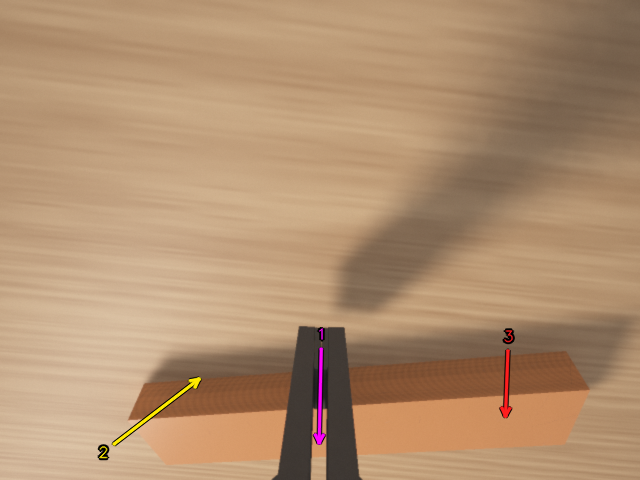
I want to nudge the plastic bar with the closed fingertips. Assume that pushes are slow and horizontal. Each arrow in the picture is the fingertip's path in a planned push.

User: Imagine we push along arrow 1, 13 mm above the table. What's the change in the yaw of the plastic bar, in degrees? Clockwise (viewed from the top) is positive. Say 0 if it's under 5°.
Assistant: -27

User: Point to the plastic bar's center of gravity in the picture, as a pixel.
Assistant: (348, 413)
